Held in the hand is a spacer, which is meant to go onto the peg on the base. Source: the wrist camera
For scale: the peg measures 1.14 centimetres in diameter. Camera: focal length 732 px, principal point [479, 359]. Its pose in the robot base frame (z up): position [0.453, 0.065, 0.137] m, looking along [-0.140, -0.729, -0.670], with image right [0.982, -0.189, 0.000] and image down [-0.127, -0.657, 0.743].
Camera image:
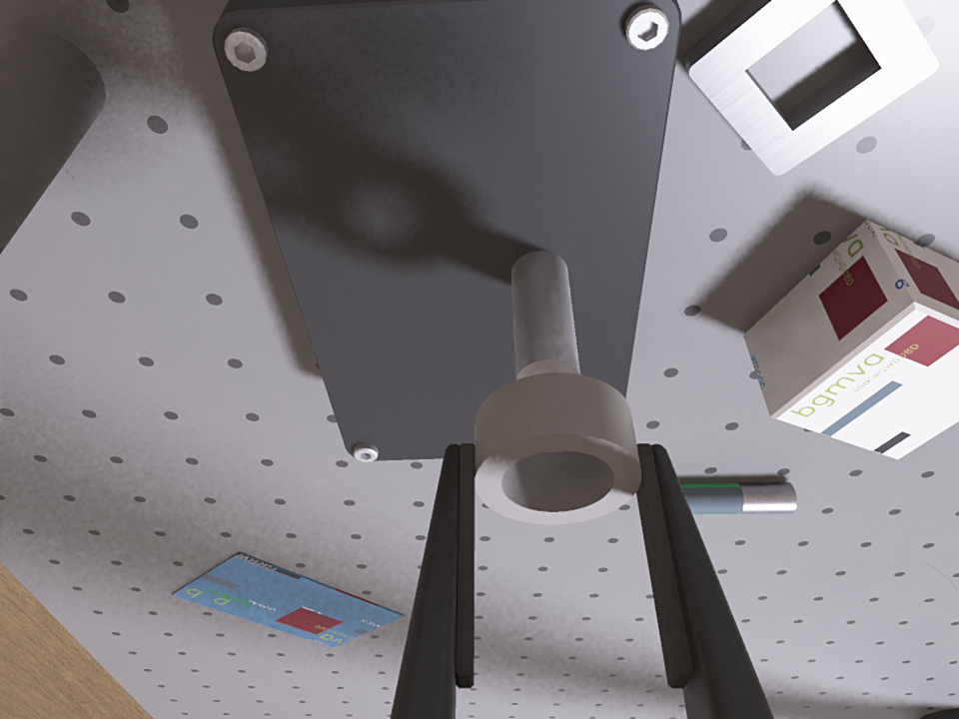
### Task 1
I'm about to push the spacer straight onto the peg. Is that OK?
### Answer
Yes. It's lined up and straight, so push it straight on.
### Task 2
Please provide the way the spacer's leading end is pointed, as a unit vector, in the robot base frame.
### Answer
[0.00, 0.00, -1.00]
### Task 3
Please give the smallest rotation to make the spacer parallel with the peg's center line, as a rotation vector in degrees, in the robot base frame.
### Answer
[0, 0, 0]
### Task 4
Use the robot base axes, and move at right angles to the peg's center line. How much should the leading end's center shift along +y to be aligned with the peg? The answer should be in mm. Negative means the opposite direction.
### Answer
-1
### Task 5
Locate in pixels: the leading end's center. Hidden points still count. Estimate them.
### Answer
[552, 422]
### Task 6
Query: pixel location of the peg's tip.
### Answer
[548, 381]
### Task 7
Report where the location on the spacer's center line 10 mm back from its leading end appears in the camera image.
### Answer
[556, 473]
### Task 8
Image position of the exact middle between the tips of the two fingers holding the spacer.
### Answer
[554, 452]
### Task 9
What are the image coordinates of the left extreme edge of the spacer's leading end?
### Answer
[475, 427]
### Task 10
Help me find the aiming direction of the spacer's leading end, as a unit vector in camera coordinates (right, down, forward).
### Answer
[0.00, -0.74, 0.67]
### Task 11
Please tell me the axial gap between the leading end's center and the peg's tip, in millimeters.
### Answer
10
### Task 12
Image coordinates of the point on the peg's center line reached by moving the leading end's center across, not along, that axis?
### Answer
[552, 426]
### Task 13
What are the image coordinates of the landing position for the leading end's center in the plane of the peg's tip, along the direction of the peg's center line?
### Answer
[548, 376]
